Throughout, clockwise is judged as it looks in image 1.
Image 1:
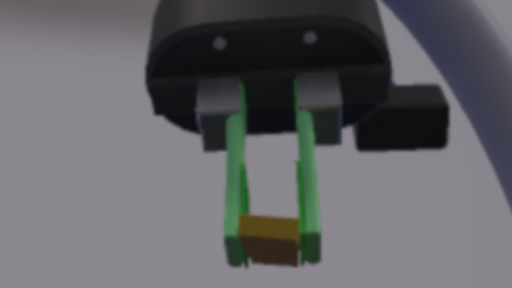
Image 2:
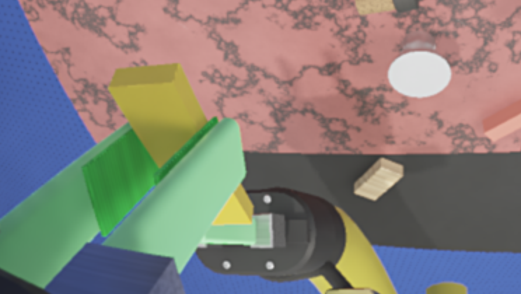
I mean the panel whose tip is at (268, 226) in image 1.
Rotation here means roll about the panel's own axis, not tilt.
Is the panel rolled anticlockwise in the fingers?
no
